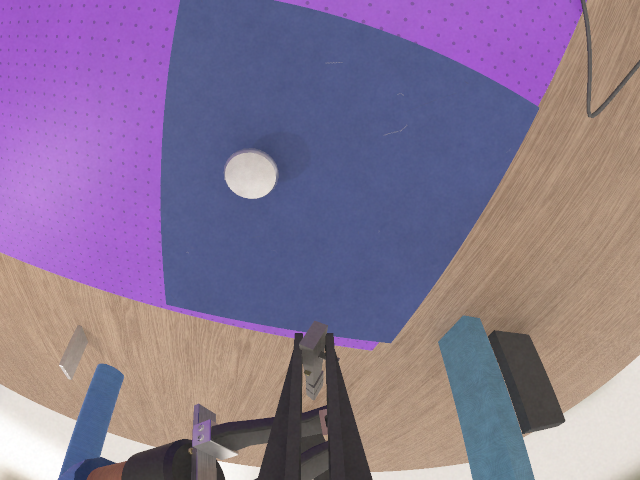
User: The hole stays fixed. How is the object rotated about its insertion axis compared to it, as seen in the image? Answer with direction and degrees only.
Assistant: clockwise 33.8 degrees

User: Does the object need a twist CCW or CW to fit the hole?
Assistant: It needs a 33.8° twist CCW.

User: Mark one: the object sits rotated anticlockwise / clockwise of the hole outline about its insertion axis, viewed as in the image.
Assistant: clockwise

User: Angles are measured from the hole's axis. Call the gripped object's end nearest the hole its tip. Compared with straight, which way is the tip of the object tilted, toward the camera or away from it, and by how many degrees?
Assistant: Away from the camera, 4.7°

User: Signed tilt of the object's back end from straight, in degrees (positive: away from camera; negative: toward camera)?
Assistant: -4.7°

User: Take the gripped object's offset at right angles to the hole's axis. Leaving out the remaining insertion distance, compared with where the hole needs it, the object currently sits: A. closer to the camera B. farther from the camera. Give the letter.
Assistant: B

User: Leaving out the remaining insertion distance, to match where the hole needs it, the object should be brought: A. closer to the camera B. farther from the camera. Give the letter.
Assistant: A

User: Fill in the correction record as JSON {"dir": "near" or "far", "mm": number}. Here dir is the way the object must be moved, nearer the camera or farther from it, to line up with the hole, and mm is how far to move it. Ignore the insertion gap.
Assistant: {"dir": "near", "mm": 5}

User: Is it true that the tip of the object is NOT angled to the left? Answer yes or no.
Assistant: no

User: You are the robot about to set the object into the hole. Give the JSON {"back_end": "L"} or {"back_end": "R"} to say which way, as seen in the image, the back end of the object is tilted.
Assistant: {"back_end": "R"}

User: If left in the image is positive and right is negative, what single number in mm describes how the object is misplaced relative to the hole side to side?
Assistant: +3 mm
